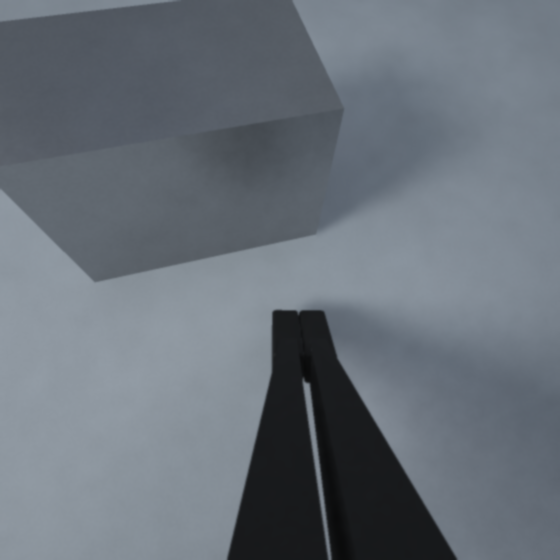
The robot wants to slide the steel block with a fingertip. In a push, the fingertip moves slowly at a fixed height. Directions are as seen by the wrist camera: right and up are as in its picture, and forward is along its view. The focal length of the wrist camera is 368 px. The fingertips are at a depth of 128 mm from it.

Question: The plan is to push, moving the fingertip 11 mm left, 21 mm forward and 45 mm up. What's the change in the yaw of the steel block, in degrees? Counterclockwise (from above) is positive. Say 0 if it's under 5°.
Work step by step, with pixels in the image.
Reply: The push goes from [297, 322] to [268, 204].
In the image, it goes mostly up.
The center of mass is at [183, 146]. Projected to the push's height, it's at [194, 189].
The push's line passes right of the center of mass.
Pushing up, right of the center of mass, turns it counterclockwise.
Answer: 15
